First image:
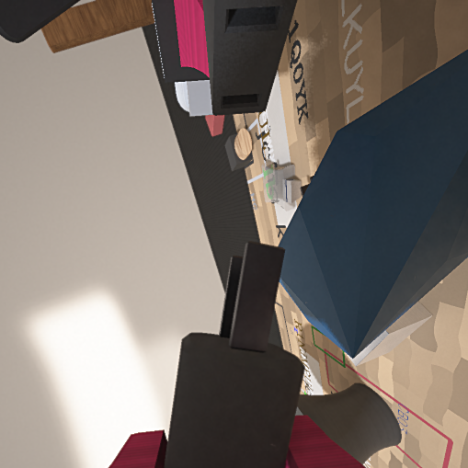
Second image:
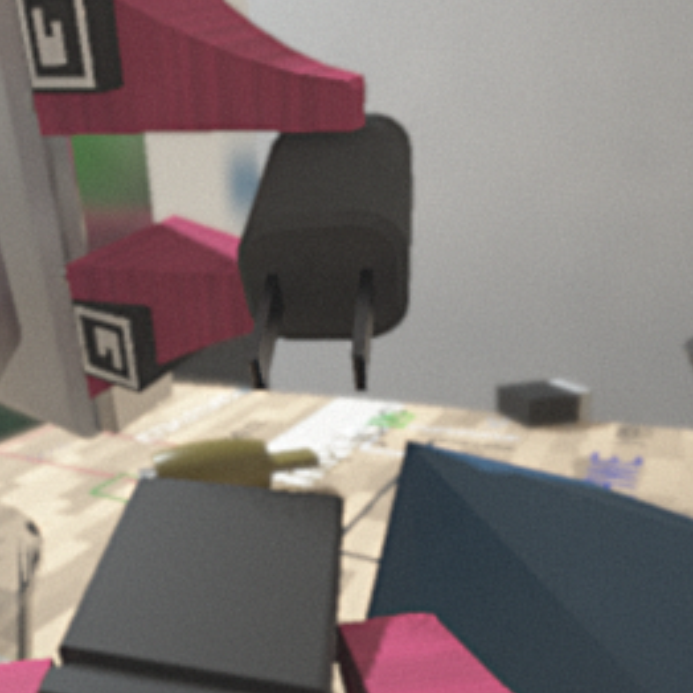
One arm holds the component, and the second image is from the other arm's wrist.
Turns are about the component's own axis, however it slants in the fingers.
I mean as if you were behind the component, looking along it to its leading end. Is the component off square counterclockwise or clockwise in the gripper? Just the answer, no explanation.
clockwise
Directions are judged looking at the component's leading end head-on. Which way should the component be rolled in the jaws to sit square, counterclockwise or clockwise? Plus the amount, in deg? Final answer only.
5.4° clockwise
